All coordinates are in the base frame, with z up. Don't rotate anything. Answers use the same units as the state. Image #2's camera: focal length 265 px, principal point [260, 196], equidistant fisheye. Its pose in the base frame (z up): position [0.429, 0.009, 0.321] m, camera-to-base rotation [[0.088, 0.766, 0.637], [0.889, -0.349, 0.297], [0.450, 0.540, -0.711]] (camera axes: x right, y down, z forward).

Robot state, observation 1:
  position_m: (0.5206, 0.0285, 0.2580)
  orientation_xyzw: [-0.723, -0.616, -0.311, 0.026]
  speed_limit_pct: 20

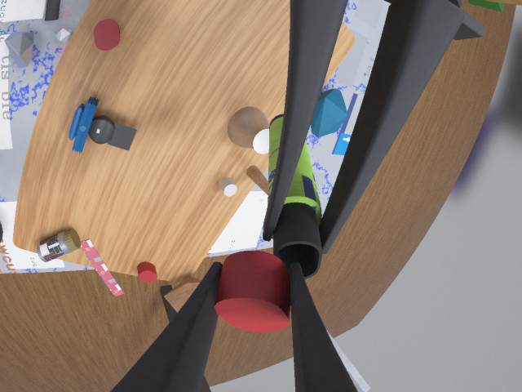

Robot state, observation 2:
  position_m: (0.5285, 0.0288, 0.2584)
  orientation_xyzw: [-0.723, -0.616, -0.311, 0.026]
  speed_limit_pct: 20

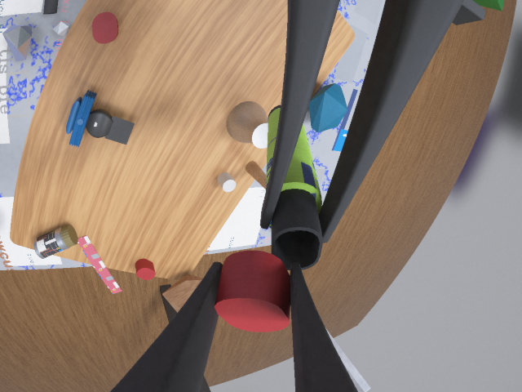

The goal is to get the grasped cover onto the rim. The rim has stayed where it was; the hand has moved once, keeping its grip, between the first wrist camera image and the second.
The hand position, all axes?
(0.5285, 0.0288, 0.2584)
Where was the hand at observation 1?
(0.5206, 0.0285, 0.2580)
